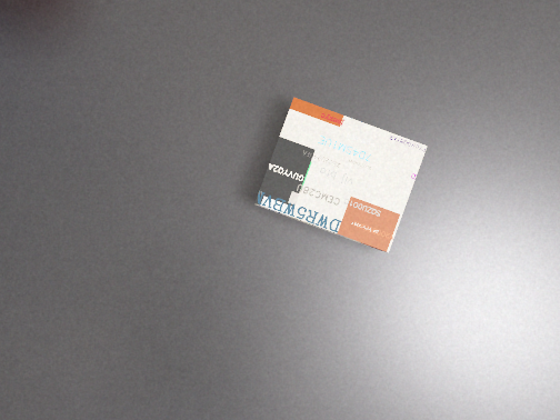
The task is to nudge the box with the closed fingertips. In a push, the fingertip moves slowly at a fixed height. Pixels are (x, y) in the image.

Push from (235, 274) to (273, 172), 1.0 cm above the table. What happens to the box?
It slides, and turns clockwise by about 30° (seen from above).

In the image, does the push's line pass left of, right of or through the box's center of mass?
Left of it

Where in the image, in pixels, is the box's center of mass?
(338, 176)

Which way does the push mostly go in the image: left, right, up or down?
up
